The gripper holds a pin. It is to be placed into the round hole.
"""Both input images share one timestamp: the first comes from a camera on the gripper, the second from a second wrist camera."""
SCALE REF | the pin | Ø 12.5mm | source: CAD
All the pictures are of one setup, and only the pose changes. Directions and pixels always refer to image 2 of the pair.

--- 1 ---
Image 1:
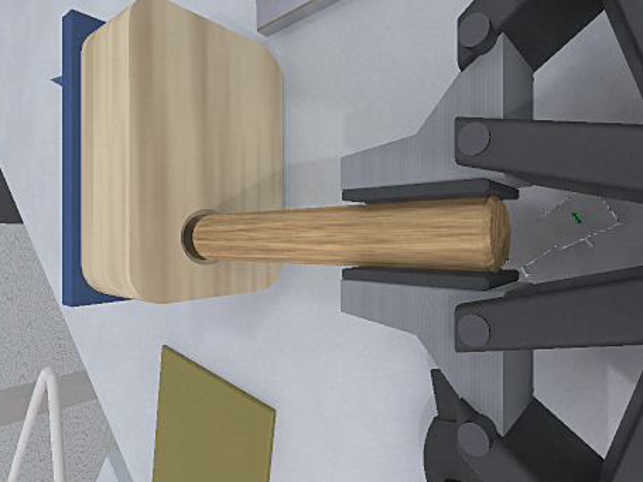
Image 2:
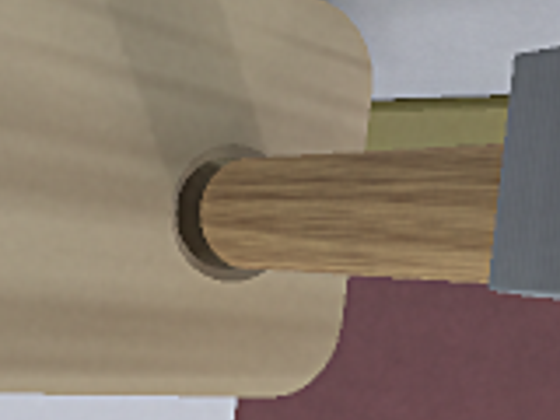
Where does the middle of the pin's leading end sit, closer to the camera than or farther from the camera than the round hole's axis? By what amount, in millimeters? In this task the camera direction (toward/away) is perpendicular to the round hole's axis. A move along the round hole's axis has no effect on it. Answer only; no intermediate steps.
0.0 mm
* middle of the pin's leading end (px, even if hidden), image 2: (247, 213)
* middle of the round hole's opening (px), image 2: (235, 213)

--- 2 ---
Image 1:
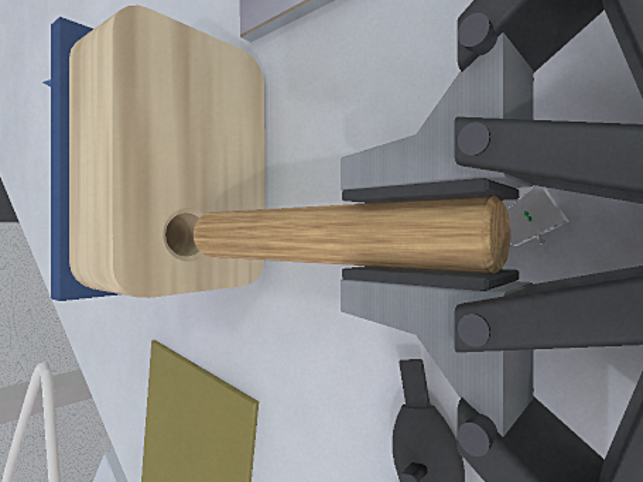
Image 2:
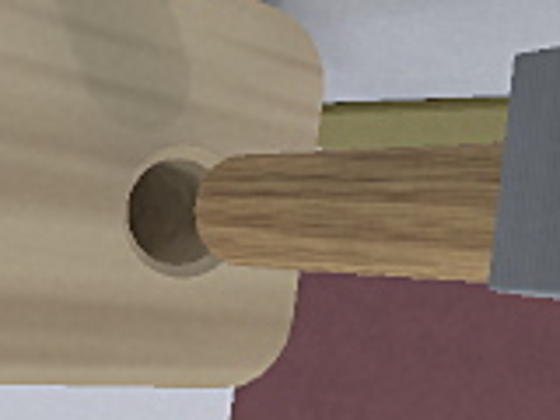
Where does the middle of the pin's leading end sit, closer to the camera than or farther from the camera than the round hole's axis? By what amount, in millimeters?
0.0 mm
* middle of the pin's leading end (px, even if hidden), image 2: (241, 210)
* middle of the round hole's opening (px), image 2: (186, 211)

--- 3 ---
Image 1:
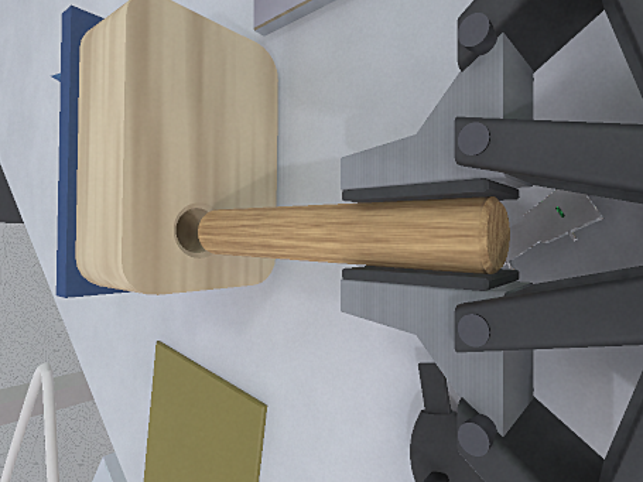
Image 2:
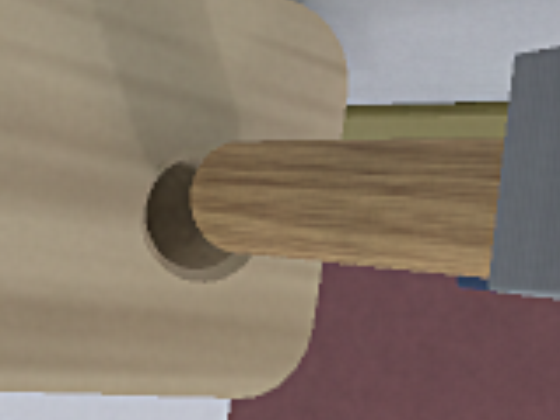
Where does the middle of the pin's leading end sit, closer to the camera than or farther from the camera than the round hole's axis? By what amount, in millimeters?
farther, 0.7 mm
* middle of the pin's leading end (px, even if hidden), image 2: (237, 197)
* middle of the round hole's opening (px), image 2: (206, 213)
